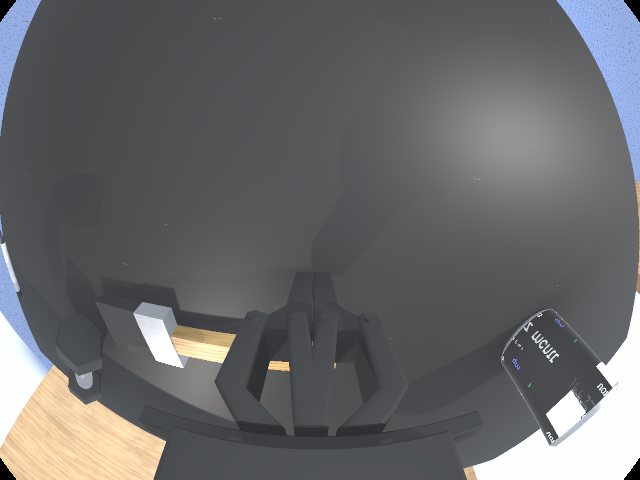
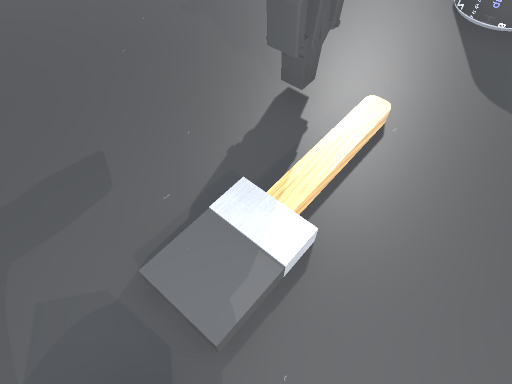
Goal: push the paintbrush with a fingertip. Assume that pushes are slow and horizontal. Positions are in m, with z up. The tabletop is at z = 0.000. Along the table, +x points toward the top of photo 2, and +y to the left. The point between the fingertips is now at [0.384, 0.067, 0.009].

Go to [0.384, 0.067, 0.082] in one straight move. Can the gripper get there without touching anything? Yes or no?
Yes
